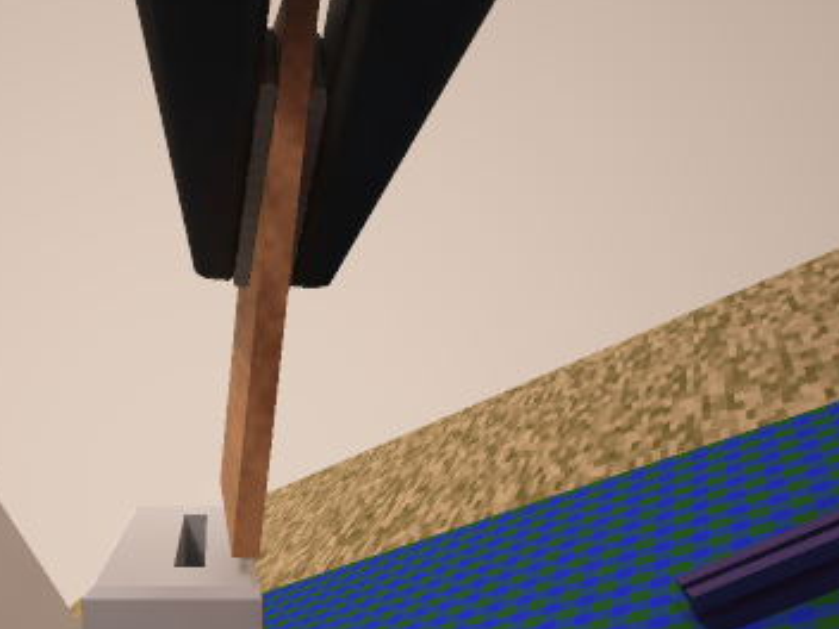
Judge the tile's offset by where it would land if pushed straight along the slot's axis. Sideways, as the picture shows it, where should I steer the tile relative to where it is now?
Further left
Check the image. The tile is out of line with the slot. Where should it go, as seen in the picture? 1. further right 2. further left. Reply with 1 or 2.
2
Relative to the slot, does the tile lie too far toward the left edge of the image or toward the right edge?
It lies too far toward the right edge.
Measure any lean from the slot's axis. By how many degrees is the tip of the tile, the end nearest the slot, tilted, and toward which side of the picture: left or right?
5° to the left
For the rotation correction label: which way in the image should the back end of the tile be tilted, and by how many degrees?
Left, 5°
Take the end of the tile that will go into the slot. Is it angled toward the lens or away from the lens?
Away from the lens
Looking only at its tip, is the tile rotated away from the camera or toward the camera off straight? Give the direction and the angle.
Away from the camera, 6°
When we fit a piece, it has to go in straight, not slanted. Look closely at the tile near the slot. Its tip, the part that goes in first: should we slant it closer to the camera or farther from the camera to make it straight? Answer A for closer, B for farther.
A
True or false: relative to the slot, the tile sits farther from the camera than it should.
False
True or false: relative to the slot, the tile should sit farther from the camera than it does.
True
